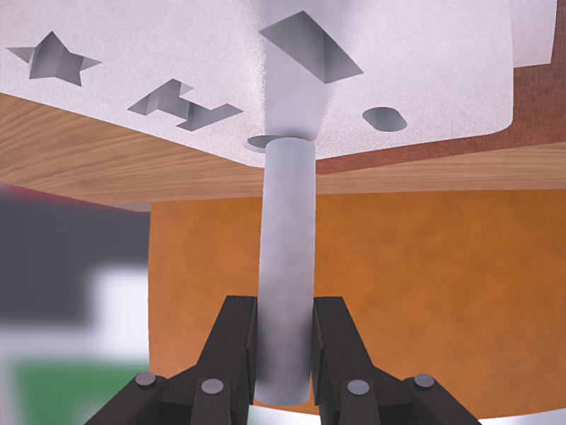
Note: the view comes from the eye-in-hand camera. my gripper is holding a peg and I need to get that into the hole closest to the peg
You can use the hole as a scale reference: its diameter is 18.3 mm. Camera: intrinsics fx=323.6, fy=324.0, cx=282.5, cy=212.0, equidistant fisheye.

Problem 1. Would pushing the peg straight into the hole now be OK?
No. Tilt the peg's rear end 6 degrees farther from the camera, pivoting on its leading end. Shift the peg 7.4 mm left and 5.5 mm farther from the camera. Then slide it straight in.

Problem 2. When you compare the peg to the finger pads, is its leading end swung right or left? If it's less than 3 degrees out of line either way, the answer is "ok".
ok
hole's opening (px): [270, 145]
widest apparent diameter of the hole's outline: 48 px
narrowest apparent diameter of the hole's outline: 16 px
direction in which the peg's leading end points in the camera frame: [0.04, -0.97, 0.24]
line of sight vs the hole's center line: 71 degrees
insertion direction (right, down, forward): [0.02, -0.99, 0.13]
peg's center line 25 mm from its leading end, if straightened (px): [289, 217]
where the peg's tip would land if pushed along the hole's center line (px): [290, 140]
